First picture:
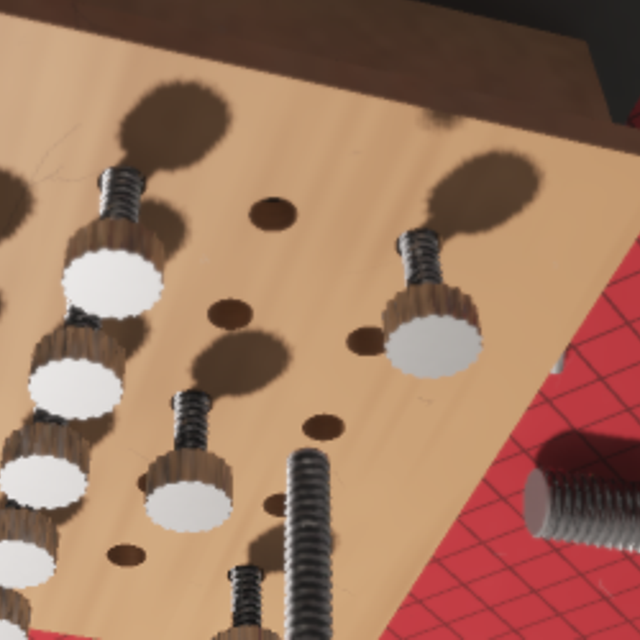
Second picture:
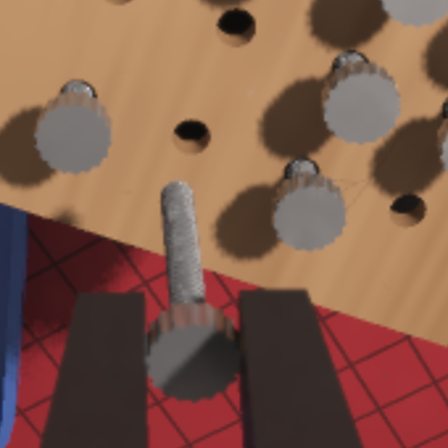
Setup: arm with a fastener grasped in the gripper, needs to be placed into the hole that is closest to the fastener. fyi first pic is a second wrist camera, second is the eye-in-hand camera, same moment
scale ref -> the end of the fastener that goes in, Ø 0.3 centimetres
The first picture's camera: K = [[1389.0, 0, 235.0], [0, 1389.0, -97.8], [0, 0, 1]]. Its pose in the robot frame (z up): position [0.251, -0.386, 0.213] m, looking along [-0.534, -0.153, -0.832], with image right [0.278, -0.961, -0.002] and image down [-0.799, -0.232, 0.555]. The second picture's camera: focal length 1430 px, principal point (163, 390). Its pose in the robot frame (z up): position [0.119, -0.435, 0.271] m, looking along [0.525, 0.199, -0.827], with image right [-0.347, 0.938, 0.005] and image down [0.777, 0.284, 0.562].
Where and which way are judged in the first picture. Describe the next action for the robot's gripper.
Swing the fastener's back end 2° to the right and 2° away from the viewer, pivoting on its tip. Shift the fastener 2 mm to the left and 3 mm toward the viewer. Then guide it straight in.
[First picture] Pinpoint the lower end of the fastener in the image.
(308, 459)
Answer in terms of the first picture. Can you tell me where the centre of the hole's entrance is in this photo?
(273, 214)
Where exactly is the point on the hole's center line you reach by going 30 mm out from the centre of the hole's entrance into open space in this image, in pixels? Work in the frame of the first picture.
(283, 586)
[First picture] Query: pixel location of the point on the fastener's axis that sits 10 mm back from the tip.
(308, 600)
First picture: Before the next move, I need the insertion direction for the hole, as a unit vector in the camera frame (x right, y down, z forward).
[0.00, -0.55, 0.83]
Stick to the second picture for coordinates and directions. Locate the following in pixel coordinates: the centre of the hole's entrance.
(191, 137)
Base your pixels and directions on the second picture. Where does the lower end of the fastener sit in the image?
(176, 194)
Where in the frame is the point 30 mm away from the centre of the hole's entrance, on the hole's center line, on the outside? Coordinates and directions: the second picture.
(199, 285)
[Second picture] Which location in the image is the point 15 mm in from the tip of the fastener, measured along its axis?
(185, 285)
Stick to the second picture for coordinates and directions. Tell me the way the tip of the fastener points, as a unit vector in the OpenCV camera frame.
[-0.04, -0.60, 0.80]
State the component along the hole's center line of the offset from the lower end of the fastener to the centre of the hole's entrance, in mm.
19
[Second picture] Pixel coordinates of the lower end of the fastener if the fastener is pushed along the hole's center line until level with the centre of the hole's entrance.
(174, 107)
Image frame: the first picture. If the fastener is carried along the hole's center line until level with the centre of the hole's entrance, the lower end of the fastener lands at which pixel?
(298, 242)
